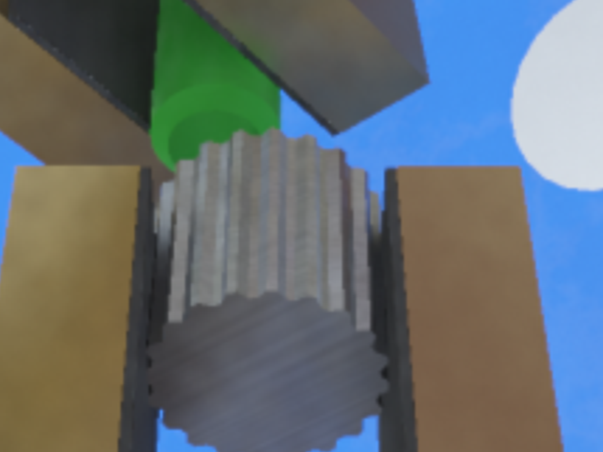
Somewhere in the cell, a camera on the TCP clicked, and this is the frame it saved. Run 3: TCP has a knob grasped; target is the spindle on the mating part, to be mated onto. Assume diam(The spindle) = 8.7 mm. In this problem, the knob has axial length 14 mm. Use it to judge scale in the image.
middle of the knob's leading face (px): (269, 218)
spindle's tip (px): (215, 147)
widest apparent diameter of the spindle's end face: 95 px
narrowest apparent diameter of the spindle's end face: 73 px
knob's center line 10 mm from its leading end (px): (266, 329)
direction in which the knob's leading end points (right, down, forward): [0.02, -0.70, 0.71]
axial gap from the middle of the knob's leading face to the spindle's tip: 0.007 m
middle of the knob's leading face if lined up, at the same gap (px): (213, 218)
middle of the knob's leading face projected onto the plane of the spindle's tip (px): (269, 147)
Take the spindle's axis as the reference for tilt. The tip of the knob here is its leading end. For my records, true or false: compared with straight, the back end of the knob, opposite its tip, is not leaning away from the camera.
True
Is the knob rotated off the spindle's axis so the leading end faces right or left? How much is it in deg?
right, 1°
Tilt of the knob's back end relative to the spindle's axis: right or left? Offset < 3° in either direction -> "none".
none
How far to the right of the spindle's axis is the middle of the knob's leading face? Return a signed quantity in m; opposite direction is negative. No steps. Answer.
0.004
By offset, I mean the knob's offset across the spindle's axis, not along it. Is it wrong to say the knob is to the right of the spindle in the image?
No
